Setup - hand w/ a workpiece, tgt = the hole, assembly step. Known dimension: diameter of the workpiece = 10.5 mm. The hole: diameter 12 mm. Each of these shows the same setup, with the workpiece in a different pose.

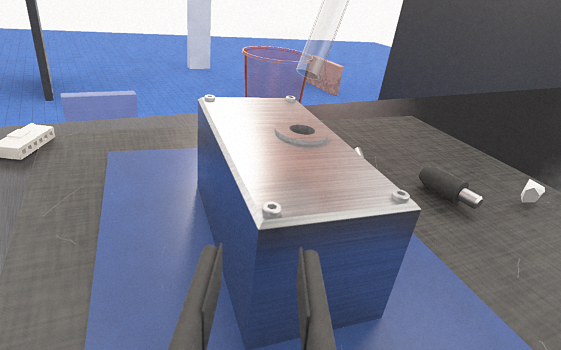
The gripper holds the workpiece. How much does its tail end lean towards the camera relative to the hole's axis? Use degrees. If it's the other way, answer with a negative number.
-28
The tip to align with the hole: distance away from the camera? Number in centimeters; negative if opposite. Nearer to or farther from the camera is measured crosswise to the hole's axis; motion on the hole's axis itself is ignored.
0.24
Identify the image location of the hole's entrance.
[302, 129]

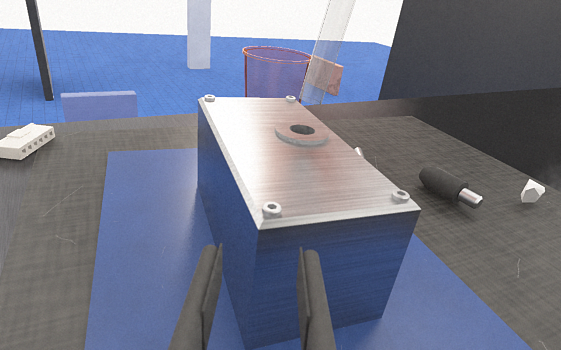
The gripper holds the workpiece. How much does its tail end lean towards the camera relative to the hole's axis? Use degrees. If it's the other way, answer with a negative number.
-3
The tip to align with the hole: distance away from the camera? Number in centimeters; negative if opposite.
-0.49
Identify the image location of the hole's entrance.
[302, 129]

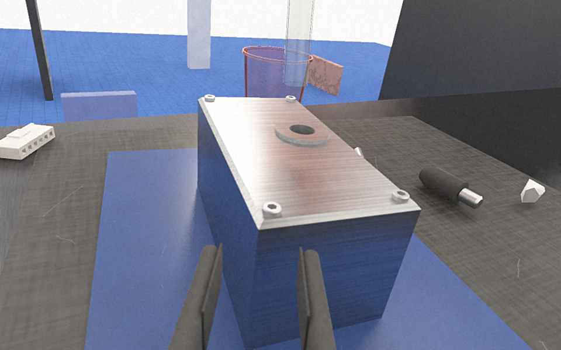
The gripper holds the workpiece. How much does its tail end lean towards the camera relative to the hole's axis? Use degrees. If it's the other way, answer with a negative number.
-3
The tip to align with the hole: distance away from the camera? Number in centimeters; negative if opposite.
0.17
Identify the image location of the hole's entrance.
[302, 129]

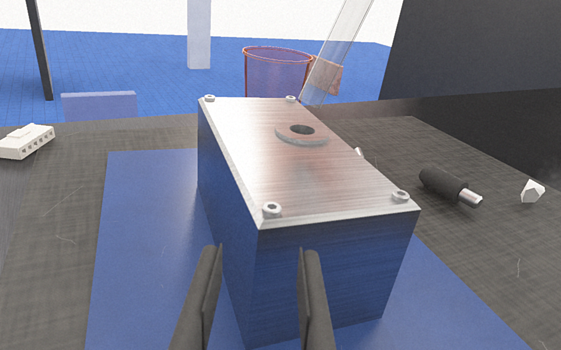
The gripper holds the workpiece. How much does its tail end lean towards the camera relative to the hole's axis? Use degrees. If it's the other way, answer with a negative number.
-6
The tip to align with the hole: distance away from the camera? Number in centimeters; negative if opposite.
0.34
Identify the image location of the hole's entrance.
[302, 129]

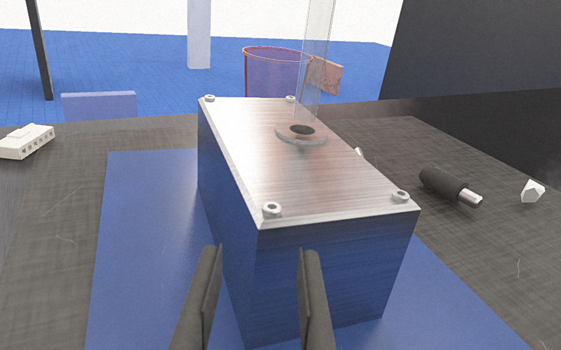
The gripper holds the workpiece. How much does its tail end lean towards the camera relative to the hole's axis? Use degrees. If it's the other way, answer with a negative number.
0
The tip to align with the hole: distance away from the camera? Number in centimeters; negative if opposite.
0.00
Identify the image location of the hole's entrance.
[302, 129]

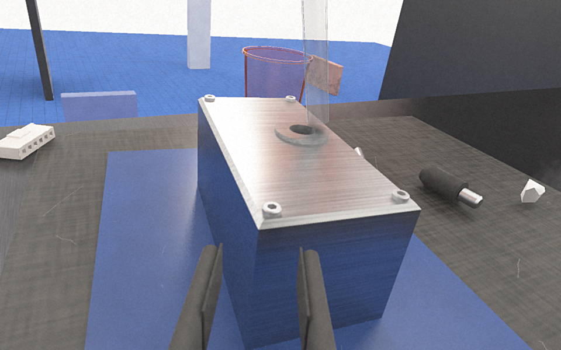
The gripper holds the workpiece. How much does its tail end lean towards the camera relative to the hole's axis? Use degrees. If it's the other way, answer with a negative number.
4
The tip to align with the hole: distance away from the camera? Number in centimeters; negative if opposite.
-0.87
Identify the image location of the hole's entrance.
[302, 129]

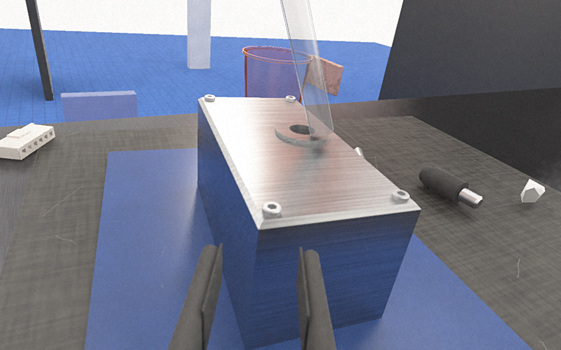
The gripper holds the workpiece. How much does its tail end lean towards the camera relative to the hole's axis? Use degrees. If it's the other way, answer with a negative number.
4
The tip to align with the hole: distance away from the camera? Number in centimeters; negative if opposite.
0.52
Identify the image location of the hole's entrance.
[302, 129]

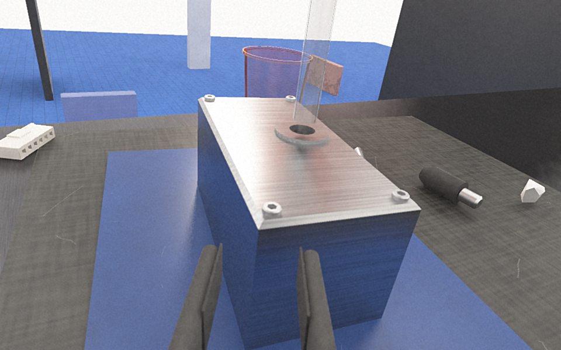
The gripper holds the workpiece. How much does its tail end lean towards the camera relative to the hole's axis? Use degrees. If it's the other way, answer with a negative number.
0
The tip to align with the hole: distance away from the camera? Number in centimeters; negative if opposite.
0.23
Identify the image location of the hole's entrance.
[302, 129]
